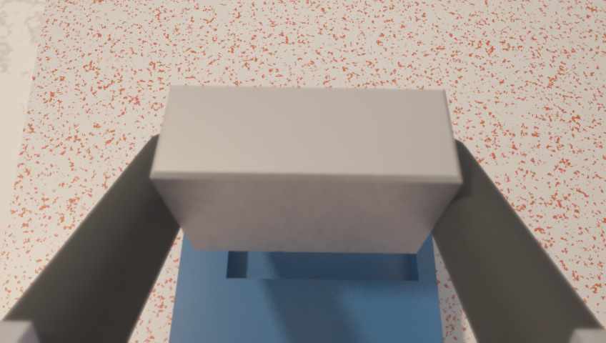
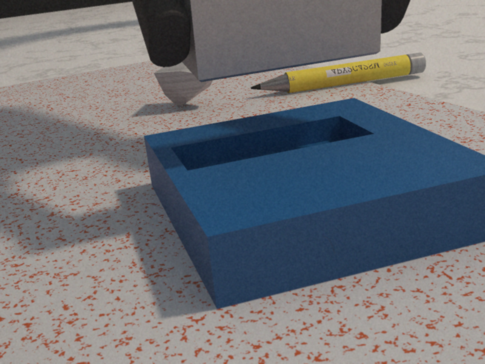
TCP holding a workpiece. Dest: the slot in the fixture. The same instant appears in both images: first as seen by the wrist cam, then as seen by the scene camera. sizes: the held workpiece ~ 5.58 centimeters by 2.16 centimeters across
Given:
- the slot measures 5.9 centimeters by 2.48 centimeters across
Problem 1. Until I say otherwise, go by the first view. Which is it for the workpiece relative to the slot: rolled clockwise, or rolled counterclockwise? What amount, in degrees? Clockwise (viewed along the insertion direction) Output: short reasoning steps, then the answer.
Across its bottom, its midline runs from (205, 212) to (407, 215)
Matched to the slot, that would run from (205, 212) to (407, 215)
So it's rolled about 0°
Answer: 0 deg
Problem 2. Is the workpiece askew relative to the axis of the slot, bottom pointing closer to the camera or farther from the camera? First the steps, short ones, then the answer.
If it were straight, the workpiece would be seen about 19° from end-on
It's seen about 25° from end-on
Its tail end leans 25 - 19 = 6° farther from the camera, so its bottom points closer to the camera
Answer: closer
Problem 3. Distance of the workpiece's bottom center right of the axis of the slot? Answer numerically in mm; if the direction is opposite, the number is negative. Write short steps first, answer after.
Bottom at (306, 214), slot at (322, 240)
Gap along the axis ≈ 24.8 mm
Pushed straight in, it lands at (306, 239)
Its miss has a component of 16.4 px left
Scale that way ≈ 3.15 px/mm
Offset = 16.4 / 3.15 = 5.2 mm
Answer: -5.2
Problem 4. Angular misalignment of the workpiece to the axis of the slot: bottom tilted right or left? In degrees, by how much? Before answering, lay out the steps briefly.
Bottom at (306, 214)
30 mm back along its center line: (307, 153)
If it were straight, that would be at (307, 166)
The difference has a component of 1.5 px left
At about 4.87 px/mm, that's 1.5 / 4.87 = 0.3 mm
Its tail end leans asin(0.3 / 30) = 1° that way, so its bottom points right
Answer: right, 1 deg
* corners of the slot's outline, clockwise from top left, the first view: (232, 201), (411, 204), (418, 281), (225, 278)
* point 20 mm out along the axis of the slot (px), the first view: (325, 220)
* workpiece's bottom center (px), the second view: (279, 59)
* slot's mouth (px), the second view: (270, 140)
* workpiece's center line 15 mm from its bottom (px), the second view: (277, 9)
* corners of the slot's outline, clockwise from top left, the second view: (170, 147), (339, 115), (374, 133), (187, 170)
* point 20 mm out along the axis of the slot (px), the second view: (264, 77)
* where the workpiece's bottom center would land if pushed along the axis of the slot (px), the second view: (286, 137)
